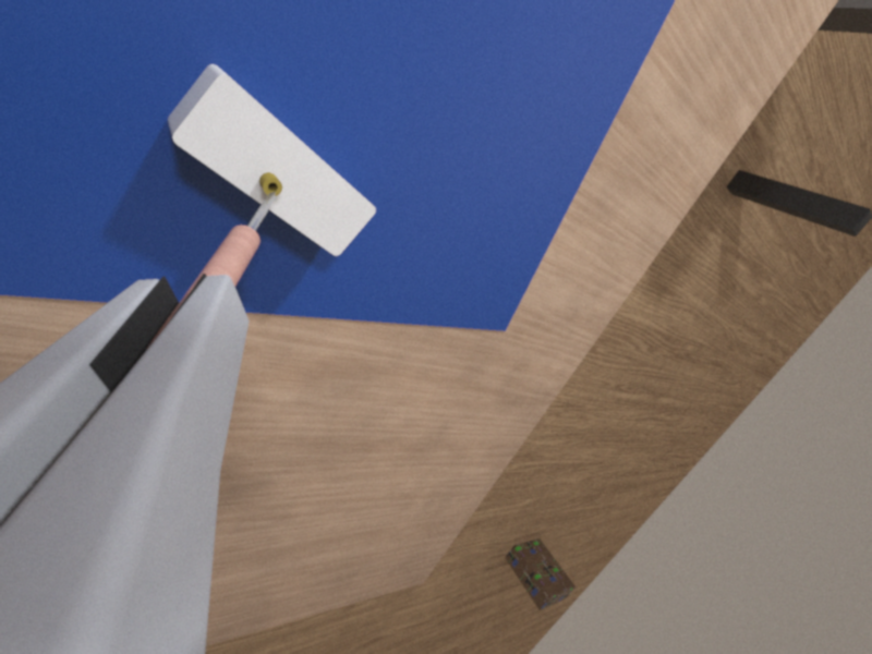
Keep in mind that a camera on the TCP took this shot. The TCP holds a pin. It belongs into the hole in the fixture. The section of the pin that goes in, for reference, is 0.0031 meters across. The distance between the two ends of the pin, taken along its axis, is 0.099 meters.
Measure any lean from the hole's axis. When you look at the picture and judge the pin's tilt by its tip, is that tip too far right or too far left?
The tip is too far right.
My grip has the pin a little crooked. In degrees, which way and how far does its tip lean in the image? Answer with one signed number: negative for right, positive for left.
-27°
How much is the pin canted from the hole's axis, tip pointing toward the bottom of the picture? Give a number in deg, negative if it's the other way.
-1
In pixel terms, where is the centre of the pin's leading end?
(274, 192)
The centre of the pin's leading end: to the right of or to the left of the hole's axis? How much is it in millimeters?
0.1 mm right
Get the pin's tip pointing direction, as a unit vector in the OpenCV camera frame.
[-0.04, -0.62, 0.78]
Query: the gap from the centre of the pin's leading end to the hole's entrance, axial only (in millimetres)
0.3
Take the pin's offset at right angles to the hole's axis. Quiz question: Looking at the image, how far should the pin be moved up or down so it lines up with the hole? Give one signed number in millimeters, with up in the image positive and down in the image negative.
+2.1 mm
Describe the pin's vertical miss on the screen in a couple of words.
Too far down
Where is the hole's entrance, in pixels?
(272, 187)
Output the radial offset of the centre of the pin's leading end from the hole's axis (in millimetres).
2.1
